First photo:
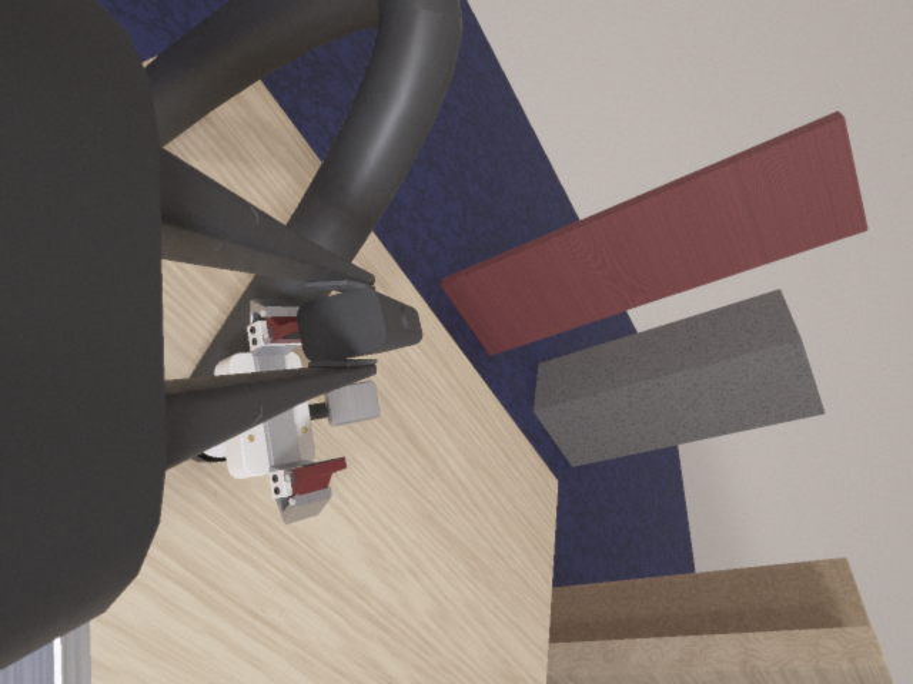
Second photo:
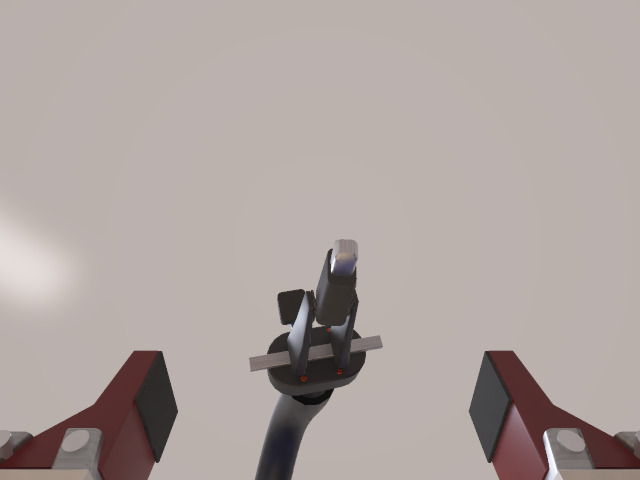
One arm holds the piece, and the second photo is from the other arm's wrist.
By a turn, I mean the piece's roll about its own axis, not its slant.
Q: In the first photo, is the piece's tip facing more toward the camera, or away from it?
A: Away
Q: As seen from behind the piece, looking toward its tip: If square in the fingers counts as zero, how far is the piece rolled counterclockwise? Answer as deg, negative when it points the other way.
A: +12
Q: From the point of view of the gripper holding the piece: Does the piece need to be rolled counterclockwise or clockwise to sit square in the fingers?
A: Clockwise
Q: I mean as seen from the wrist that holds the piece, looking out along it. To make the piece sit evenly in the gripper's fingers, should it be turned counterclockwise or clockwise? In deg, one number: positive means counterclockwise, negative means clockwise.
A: -12
